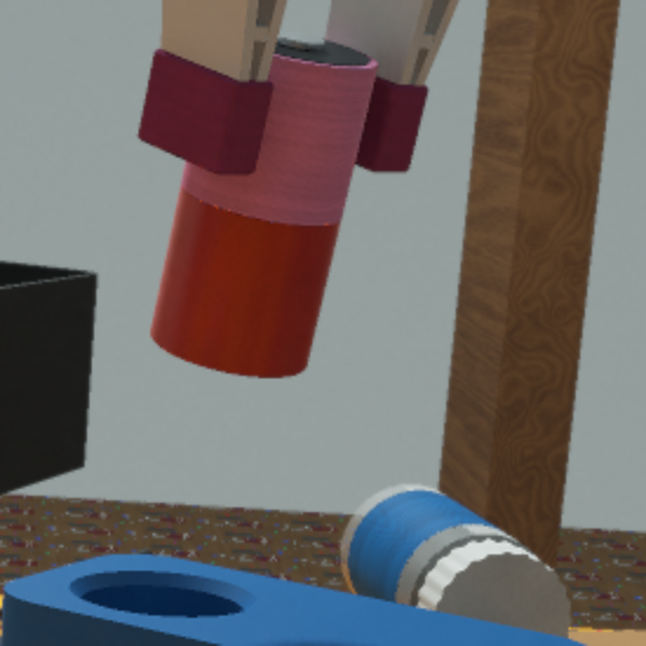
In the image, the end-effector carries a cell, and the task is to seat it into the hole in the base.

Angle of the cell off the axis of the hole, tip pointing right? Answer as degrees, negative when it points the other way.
-7
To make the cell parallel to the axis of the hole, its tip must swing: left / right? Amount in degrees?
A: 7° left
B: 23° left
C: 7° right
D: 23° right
C
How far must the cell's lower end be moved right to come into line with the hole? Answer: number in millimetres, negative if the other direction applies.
-7
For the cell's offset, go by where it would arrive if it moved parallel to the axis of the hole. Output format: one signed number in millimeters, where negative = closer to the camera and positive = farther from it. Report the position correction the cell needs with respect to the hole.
-4
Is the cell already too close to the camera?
No
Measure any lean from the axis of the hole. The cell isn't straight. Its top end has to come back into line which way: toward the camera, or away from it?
away
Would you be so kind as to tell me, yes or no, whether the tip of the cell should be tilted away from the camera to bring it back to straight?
No
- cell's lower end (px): (228, 350)
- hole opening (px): (163, 593)
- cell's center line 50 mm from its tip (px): (296, 44)
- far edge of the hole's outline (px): (165, 574)
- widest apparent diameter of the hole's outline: 164 px
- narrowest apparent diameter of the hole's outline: 38 px
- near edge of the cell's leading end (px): (225, 374)
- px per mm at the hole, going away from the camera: 1.4
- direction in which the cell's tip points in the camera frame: [-0.19, 0.91, 0.37]
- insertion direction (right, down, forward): [-0.07, 0.98, 0.21]
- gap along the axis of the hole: 40 mm
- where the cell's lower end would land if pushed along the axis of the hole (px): (208, 590)
